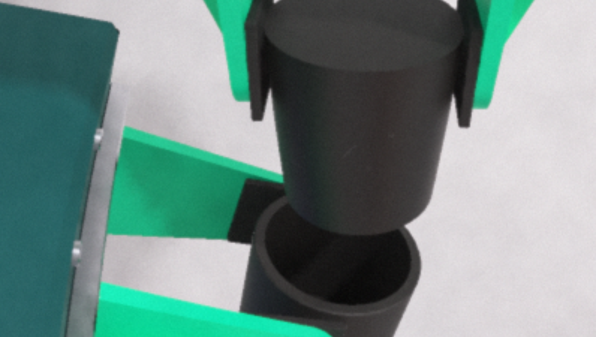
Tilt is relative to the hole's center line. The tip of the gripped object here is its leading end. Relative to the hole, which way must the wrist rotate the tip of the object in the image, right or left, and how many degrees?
Left, 12.3 degrees
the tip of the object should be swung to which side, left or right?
left
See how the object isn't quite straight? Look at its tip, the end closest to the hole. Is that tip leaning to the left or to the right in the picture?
Right
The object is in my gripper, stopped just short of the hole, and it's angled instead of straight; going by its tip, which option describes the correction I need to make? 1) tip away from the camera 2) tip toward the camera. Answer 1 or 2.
2
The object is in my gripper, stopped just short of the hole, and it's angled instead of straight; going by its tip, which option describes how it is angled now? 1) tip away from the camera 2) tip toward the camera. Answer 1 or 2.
1
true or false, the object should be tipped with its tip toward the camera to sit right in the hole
true
